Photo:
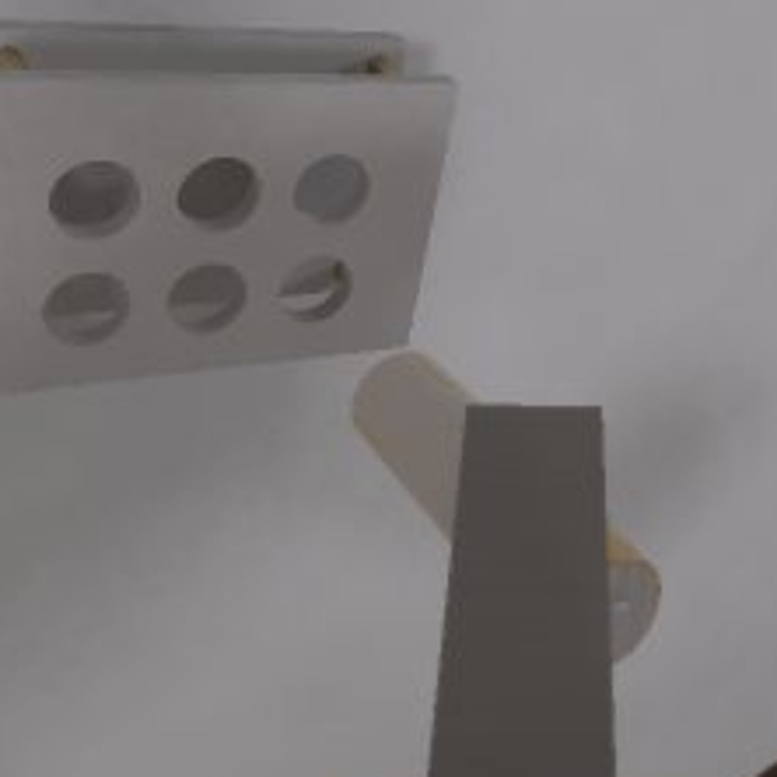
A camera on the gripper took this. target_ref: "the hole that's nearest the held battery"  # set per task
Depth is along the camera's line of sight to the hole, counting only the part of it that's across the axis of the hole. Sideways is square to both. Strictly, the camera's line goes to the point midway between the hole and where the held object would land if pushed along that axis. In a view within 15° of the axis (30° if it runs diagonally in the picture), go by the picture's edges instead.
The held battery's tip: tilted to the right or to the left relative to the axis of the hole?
left
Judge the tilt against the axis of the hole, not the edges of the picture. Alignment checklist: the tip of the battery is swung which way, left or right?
left
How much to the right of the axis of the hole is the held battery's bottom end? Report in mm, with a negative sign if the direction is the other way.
4.7
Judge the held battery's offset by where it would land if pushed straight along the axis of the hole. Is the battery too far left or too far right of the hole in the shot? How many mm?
Right, 4.7 mm
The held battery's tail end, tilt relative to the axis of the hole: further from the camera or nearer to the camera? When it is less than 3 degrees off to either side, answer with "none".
nearer
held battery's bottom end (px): (398, 397)
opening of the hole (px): (219, 195)
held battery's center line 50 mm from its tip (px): (607, 618)
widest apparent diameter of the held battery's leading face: 106 px
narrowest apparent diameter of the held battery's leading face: 81 px
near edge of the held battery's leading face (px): (374, 363)
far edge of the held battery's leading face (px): (421, 430)
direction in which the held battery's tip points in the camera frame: [-0.51, -0.31, 0.80]
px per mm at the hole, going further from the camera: 4.9
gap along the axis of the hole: 65.6 mm
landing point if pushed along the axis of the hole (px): (246, 186)
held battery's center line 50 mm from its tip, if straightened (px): (593, 669)
